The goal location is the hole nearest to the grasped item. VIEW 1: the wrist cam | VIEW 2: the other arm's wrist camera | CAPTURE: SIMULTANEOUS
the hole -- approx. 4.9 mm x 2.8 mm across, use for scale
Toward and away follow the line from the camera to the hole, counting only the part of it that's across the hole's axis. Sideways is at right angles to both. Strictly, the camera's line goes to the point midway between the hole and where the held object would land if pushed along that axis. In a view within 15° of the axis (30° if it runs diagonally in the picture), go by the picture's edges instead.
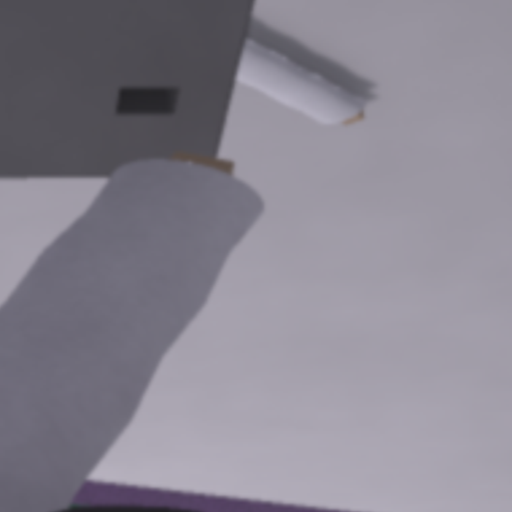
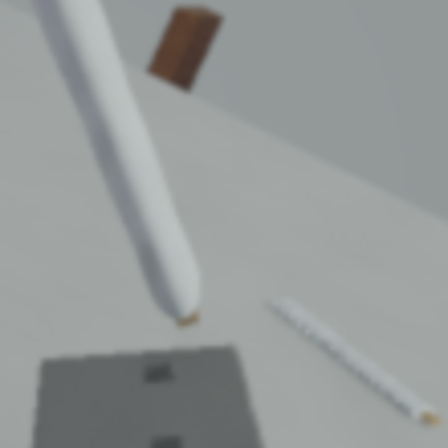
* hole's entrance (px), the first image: (147, 100)
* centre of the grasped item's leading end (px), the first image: (203, 169)
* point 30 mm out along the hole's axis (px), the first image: (237, 358)
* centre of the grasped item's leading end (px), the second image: (185, 309)
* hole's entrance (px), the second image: (158, 372)
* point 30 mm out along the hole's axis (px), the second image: (136, 84)
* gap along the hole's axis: 5.2 mm
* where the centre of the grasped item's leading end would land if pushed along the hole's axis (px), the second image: (188, 356)
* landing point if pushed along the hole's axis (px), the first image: (189, 132)
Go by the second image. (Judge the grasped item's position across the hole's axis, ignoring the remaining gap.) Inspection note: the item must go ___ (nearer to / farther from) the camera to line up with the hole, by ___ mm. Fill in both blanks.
Nearer to, 4.1 mm
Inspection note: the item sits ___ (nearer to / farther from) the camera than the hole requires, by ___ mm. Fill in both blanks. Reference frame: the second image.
Farther from, 4.1 mm
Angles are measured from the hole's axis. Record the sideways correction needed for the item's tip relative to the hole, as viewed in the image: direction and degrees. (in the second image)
Left, 12°
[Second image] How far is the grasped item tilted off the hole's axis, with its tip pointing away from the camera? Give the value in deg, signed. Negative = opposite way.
30
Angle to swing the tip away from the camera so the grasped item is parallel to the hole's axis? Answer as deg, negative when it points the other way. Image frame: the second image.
-30
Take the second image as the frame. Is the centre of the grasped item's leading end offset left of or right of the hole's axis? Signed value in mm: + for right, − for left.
3.2
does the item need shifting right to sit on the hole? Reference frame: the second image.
no
